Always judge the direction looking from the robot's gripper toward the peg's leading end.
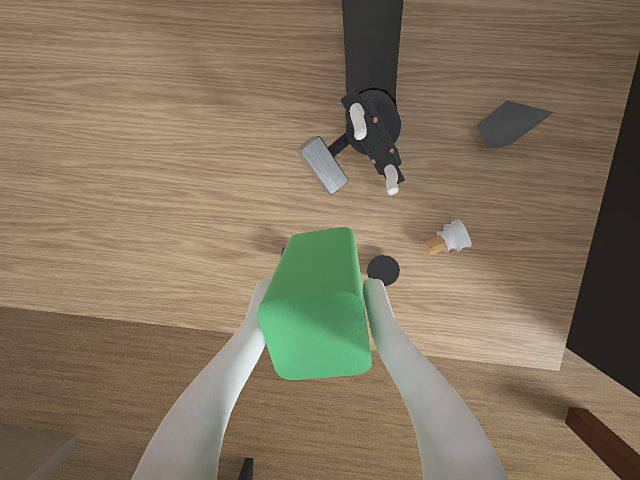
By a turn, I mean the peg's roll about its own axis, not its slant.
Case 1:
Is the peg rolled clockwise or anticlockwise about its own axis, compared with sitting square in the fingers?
anticlockwise
